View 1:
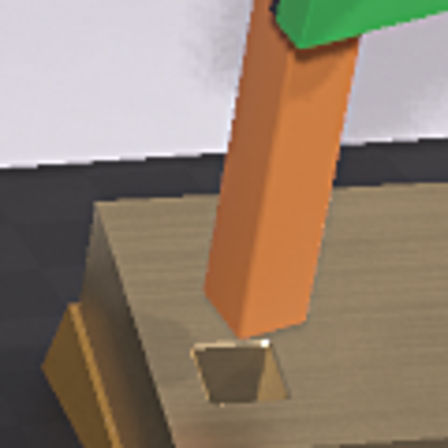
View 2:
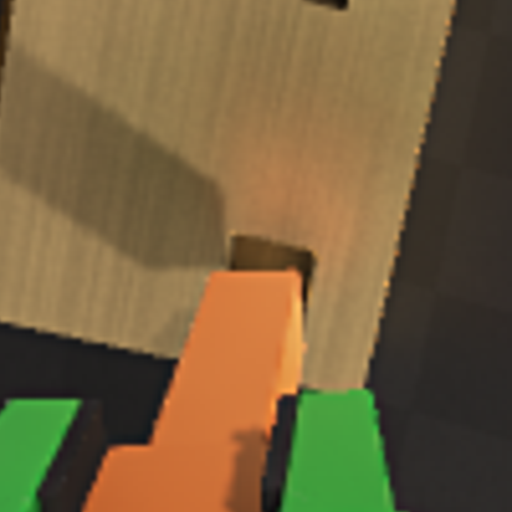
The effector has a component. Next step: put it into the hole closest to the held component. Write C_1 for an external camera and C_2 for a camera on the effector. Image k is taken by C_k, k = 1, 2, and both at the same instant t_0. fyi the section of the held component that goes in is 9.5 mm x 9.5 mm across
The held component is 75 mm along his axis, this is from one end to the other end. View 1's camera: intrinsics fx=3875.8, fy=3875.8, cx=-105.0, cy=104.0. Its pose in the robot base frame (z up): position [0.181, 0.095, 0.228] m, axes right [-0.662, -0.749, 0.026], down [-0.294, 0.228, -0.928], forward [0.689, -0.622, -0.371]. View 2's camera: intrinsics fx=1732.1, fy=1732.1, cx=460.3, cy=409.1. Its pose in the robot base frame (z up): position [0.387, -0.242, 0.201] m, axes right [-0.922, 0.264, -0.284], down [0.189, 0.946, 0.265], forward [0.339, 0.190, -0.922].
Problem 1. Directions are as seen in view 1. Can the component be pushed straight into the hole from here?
No. Roll the component 15° clockwise, as seen from its tail end. Then push it straight in.
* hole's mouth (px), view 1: [240, 371]
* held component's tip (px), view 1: [253, 306]
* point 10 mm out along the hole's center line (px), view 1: [252, 312]
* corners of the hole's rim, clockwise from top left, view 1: [192, 346], [269, 341], [289, 397], [211, 402]
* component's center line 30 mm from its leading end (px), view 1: [288, 118]
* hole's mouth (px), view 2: [265, 284]
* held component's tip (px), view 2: [257, 312]
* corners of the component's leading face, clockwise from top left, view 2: [209, 271], [299, 268], [304, 353], [216, 355]
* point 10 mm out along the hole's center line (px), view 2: [258, 310]
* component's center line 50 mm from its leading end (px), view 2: [206, 506]
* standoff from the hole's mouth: 10.9 mm
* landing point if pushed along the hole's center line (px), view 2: [265, 284]
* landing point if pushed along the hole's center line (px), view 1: [240, 371]
